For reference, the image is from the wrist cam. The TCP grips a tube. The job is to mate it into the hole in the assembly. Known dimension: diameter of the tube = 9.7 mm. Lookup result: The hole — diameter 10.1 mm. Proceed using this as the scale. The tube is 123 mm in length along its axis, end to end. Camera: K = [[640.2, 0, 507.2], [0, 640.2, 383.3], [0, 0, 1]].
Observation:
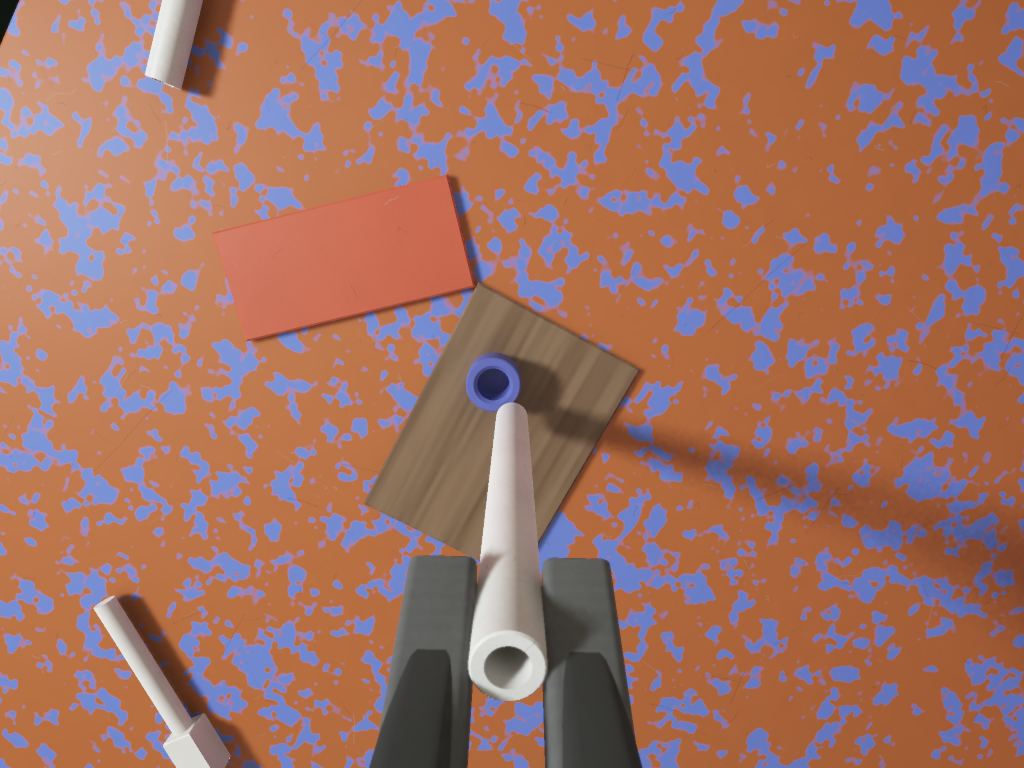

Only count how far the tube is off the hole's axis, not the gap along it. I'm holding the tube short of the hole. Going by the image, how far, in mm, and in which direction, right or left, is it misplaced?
6 mm, right
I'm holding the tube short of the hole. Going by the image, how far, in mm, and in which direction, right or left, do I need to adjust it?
6 mm, left
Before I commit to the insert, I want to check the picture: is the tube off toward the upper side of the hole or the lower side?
It's off toward the lower side in the picture.
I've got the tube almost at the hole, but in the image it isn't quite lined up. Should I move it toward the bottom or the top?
top
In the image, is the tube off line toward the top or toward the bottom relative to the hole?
Toward the bottom
